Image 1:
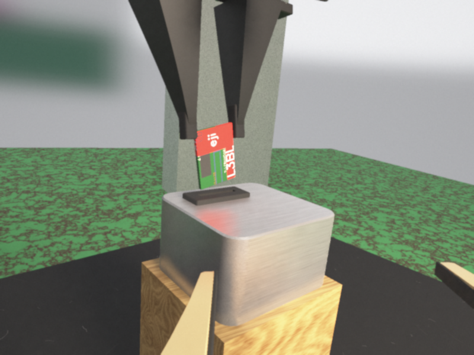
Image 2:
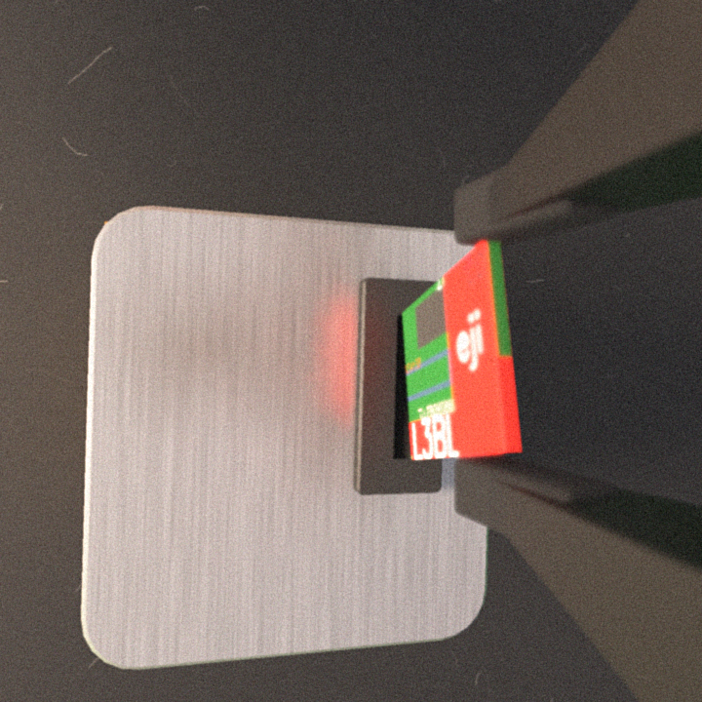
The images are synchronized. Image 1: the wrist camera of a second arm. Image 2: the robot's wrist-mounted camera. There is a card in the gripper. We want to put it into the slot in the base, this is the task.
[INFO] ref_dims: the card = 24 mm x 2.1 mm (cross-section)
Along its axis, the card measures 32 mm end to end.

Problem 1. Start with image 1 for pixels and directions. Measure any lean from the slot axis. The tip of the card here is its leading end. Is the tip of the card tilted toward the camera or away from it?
away
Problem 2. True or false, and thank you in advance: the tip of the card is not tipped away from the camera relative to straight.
False
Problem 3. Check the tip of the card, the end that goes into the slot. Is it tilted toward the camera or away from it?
Away from it
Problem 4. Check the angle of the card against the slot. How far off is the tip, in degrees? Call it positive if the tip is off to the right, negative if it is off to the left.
+8°
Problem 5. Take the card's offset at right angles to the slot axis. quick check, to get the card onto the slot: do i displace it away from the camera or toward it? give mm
away from the camera, 1 mm
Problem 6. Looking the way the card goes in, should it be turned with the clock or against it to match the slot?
With it
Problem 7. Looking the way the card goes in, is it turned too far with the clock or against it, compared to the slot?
Against it
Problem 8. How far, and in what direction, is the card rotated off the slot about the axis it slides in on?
2 degrees counterclockwise
